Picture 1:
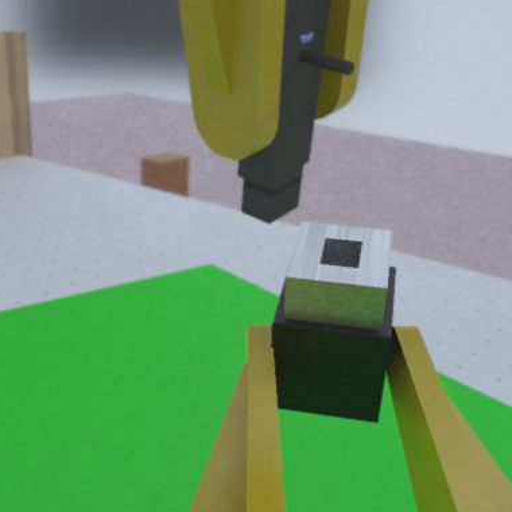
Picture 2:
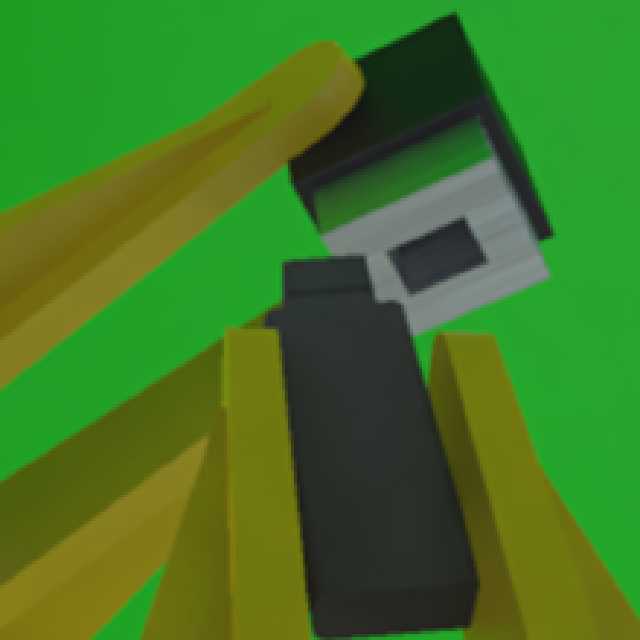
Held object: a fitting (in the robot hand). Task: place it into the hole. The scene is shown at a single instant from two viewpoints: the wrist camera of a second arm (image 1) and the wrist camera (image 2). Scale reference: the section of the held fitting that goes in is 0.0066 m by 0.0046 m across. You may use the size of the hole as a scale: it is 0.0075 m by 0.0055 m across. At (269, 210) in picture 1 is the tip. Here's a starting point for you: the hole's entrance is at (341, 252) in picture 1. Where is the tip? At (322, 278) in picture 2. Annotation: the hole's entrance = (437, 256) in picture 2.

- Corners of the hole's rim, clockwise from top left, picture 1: (325, 237), (362, 241), (358, 268), (319, 264)
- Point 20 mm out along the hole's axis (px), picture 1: (354, 120)
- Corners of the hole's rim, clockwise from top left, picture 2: (384, 251), (464, 215), (489, 262), (410, 296)
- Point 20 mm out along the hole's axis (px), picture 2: (476, 403)
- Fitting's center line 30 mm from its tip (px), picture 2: (386, 559)
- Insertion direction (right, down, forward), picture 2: [-0.02, -0.59, 0.80]
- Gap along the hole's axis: 9.8 mm
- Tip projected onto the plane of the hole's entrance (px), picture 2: (312, 212)
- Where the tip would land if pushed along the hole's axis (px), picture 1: (268, 273)
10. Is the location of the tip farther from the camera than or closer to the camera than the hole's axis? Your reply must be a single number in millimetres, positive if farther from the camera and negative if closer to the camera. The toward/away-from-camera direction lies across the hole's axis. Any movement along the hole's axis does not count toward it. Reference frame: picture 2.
-7.4
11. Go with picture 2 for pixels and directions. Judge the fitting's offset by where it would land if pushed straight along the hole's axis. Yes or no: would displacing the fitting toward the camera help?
No
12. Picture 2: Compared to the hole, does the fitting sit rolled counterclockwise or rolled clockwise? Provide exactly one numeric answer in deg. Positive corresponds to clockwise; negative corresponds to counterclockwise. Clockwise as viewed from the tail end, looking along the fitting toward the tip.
26
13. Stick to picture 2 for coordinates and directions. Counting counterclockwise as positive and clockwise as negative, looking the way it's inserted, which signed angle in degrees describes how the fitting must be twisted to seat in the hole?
26°
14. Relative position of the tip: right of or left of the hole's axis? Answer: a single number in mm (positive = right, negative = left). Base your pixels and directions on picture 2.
-9.6
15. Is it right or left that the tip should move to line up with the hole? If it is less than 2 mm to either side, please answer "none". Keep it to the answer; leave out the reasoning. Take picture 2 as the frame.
Right
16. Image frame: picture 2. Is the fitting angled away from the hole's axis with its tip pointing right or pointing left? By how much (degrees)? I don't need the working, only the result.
Left, 2°
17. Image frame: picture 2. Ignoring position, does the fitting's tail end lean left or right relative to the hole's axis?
Right
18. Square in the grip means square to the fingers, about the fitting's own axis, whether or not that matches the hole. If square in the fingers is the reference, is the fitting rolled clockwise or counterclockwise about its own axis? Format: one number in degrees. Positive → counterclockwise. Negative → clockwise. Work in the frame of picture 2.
4
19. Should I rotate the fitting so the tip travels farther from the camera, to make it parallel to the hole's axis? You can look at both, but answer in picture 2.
Yes
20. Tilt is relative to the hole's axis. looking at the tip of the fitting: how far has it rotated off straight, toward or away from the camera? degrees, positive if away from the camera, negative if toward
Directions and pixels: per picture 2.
-3°
